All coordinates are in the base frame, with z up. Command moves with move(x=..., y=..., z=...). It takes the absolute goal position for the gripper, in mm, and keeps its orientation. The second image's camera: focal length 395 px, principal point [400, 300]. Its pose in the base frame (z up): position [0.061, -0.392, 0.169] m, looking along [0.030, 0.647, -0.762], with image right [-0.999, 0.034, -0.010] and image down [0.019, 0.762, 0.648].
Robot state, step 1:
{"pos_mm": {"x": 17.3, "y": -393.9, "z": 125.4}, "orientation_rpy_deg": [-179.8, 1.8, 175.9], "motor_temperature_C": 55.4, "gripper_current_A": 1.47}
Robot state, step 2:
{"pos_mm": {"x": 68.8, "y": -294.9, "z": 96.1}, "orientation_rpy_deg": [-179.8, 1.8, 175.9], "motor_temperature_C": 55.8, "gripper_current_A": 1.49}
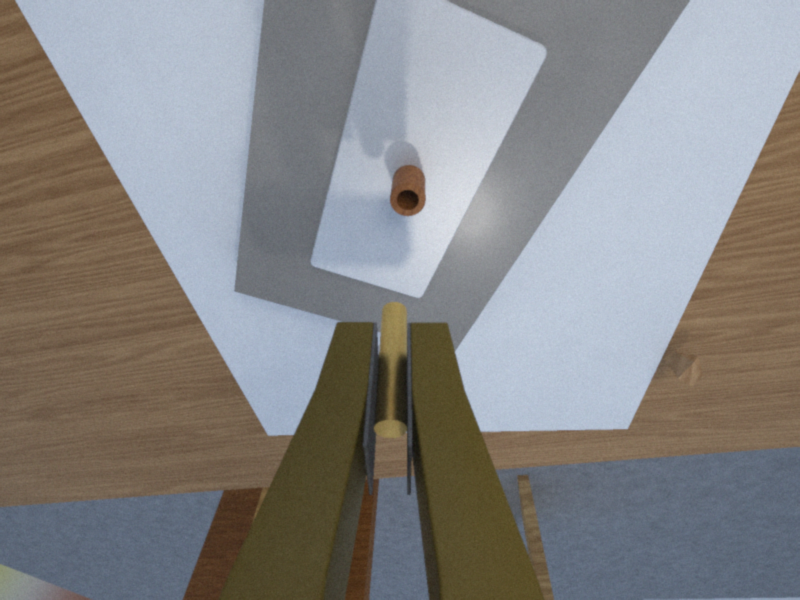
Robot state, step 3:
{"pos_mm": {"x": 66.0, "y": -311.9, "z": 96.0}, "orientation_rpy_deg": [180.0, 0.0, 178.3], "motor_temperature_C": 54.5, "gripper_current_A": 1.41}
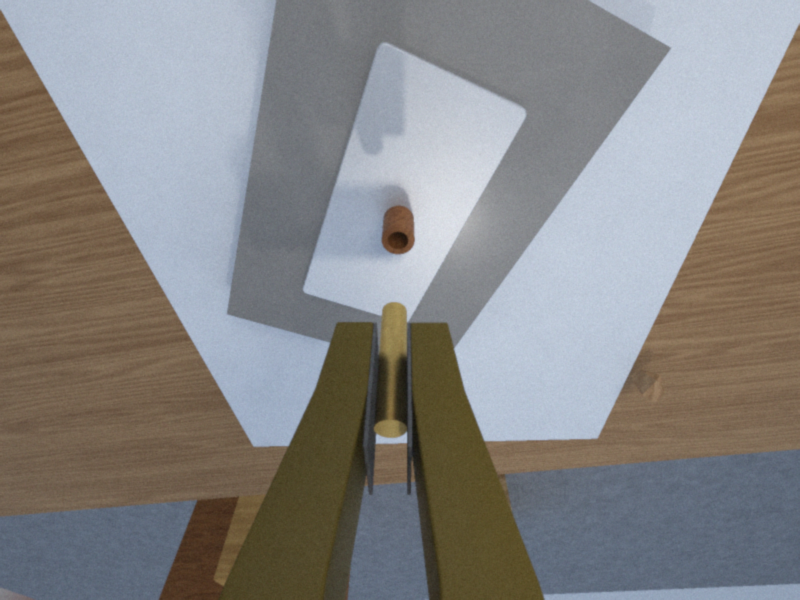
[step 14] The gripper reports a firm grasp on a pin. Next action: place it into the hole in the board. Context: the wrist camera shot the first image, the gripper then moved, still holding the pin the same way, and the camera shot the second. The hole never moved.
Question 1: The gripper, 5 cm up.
move(x=66.0, y=-311.9, z=146.0)

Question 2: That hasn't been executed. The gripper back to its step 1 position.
move(x=17.3, y=-393.9, z=125.4)
